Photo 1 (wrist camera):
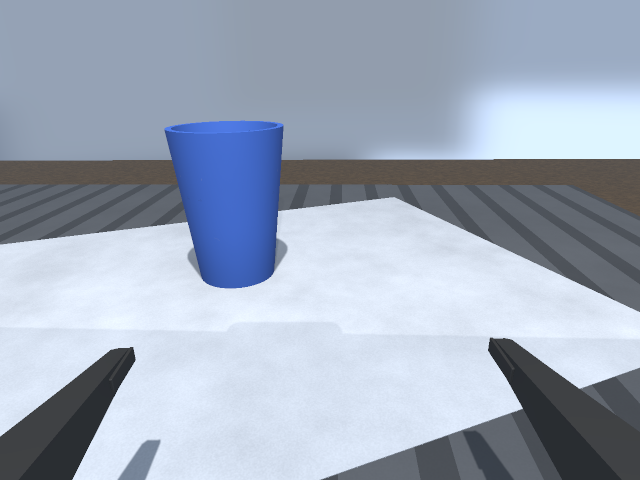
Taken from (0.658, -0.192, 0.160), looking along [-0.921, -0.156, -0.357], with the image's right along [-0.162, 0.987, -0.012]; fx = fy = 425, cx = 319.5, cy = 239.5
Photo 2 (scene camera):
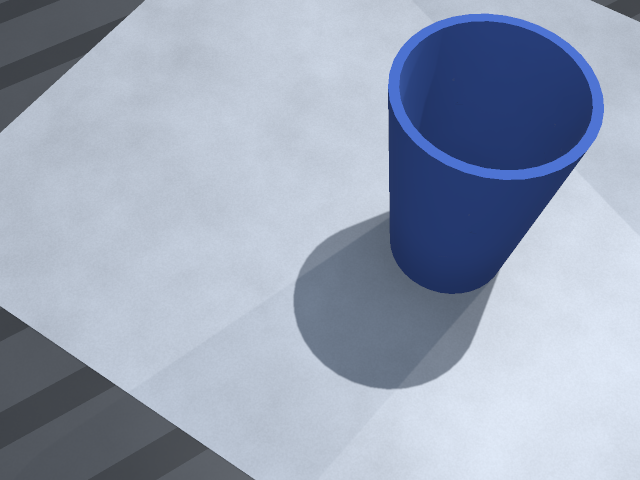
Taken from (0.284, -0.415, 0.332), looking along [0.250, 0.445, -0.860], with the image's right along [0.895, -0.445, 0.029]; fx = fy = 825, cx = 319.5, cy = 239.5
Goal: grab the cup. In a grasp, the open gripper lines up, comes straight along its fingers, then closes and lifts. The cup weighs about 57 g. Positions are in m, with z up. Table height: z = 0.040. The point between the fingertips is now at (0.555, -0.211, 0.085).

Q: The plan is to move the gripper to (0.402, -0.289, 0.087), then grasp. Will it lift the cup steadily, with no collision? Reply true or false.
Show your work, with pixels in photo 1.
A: Open fingertips: (157, 199) and (317, 196)
Their height above the table: 0.047 m
Way in: clear.
The fingers overlap it by 0.042 m from their tips.
Width at the pads: 0.056 m
Once gripped, the pads press on it about 5° from head-on.
Weight: about 57 g
Center of mass: (232, 206)
The pads can hold that.
Answer: true

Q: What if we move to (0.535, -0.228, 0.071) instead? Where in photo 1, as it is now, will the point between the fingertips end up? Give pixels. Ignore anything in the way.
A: (277, 345)

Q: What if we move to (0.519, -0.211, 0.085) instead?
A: (330, 291)
